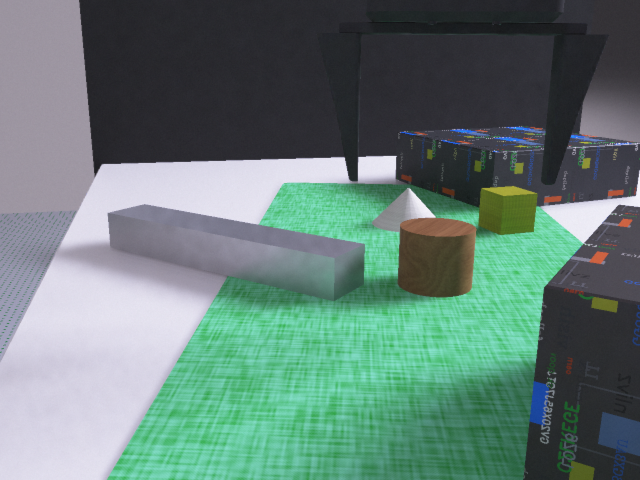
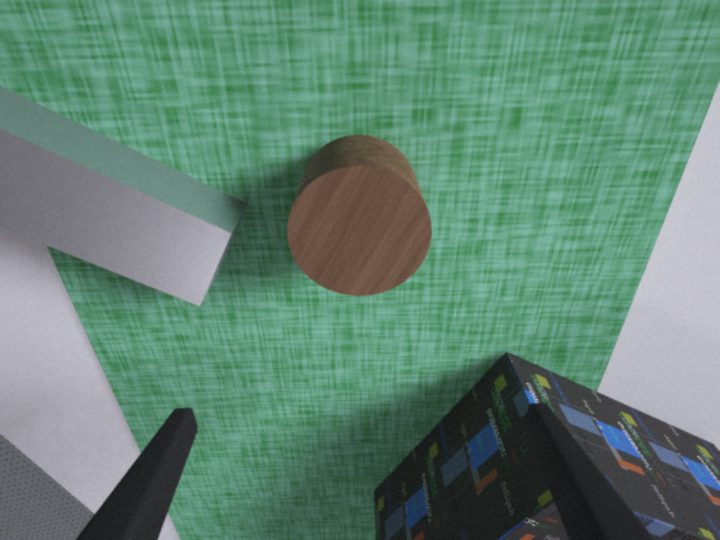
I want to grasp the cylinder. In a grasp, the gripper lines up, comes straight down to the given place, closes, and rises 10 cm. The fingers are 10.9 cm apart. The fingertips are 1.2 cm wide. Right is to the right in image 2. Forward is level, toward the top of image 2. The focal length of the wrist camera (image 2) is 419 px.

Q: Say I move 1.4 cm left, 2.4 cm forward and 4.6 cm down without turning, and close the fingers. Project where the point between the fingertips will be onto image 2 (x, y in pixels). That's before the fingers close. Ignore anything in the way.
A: [324, 278]

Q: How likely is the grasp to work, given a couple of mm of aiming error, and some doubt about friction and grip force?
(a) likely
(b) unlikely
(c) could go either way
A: b
